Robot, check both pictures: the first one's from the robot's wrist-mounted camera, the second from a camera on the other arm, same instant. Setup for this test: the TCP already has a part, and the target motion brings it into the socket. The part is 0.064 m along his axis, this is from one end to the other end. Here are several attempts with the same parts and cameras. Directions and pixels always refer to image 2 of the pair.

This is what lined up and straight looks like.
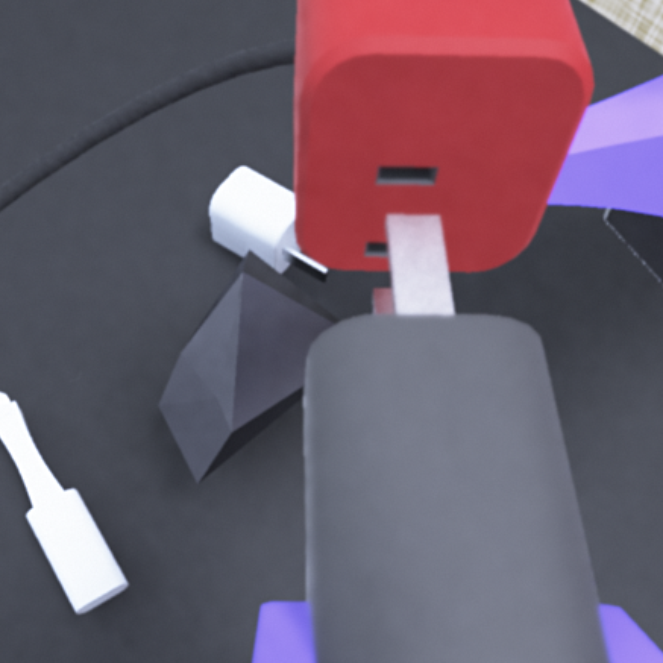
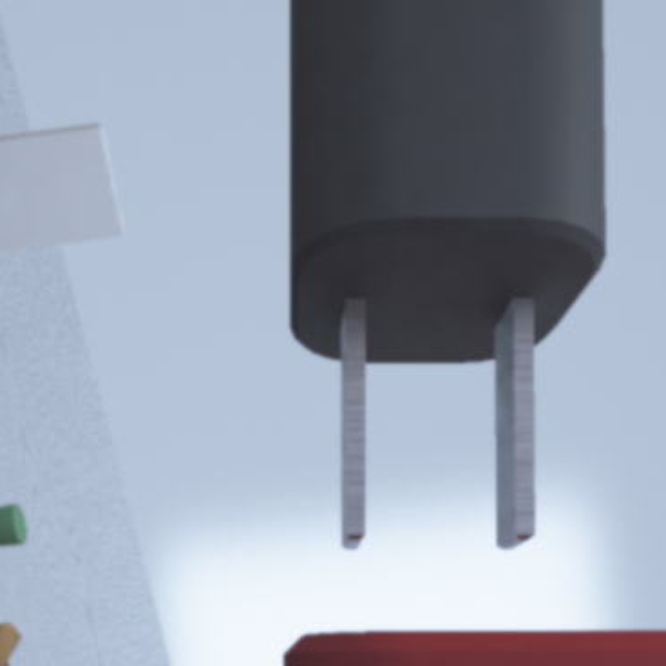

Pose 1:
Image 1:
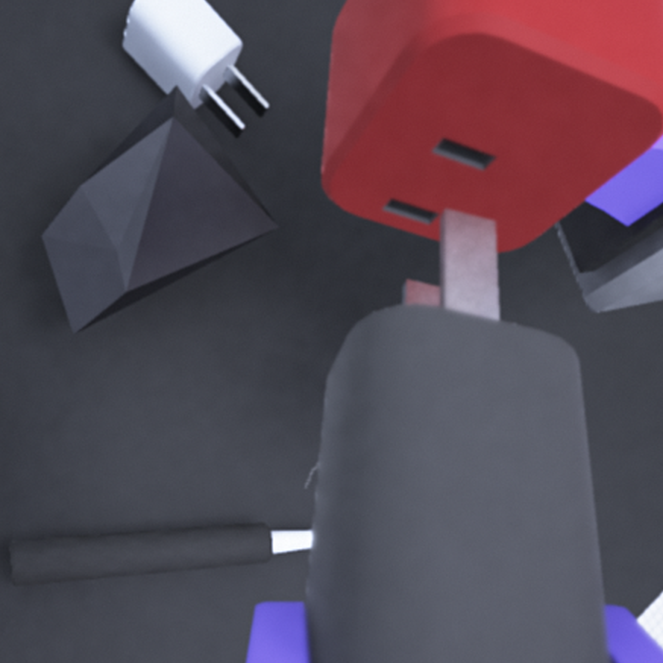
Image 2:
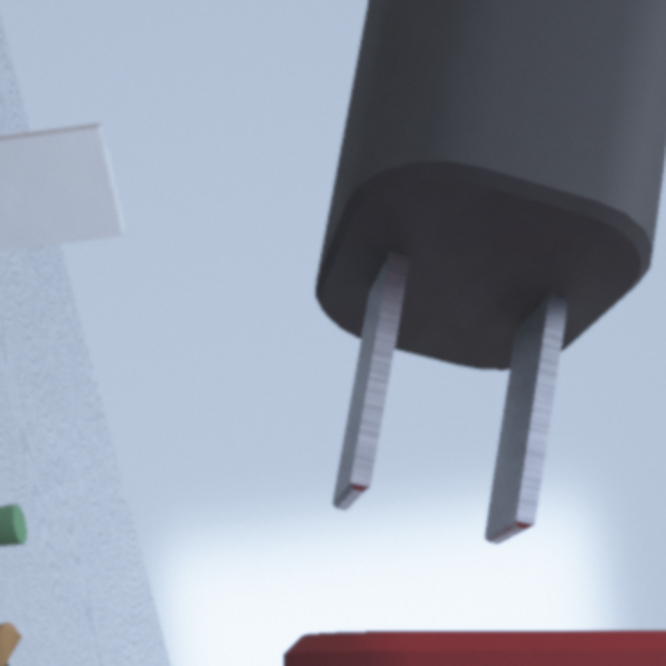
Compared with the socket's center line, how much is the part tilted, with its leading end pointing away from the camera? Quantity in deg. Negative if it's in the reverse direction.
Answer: -7
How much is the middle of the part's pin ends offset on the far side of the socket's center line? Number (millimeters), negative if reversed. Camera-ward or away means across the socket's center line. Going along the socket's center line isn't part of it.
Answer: -2.2
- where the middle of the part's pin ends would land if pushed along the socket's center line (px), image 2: [430, 639]
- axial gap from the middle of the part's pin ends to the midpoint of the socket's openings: 9.2 mm

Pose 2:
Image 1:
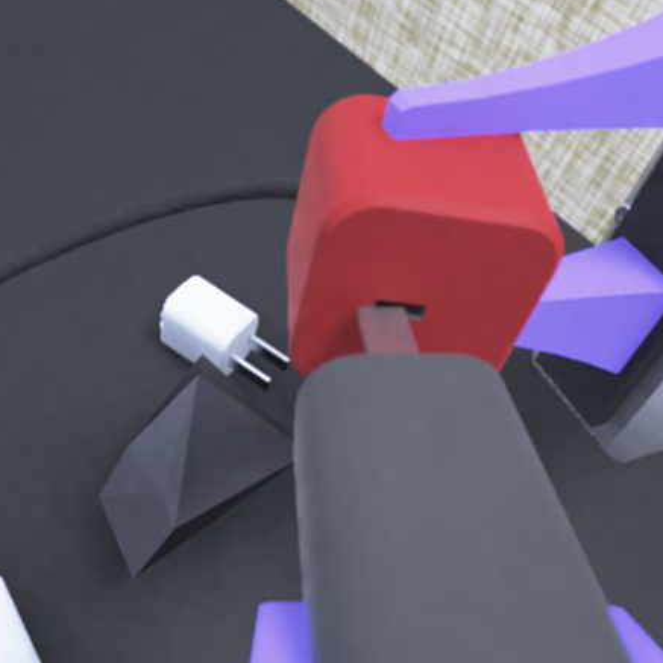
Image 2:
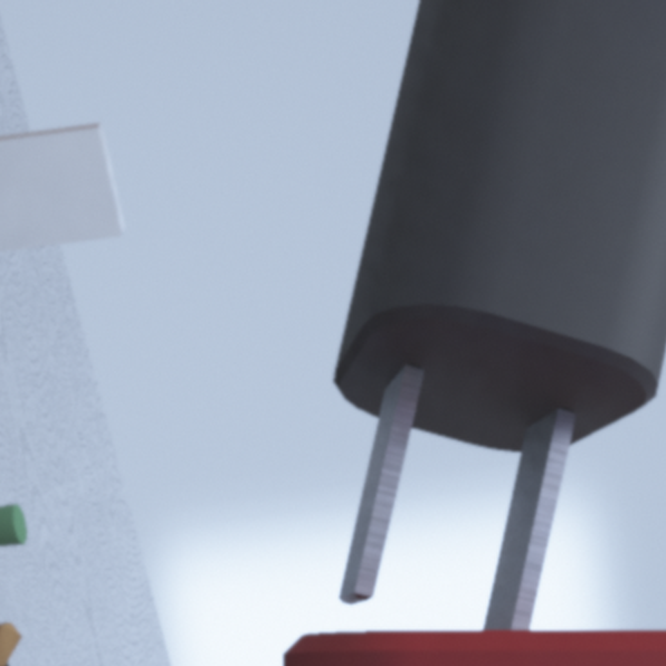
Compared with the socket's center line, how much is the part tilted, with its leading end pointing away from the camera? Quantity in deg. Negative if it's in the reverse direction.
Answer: -3
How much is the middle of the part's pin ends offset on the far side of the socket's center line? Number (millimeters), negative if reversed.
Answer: 1.7
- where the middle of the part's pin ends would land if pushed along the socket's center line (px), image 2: [429, 641]
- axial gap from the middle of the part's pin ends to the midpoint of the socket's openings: 1.7 mm
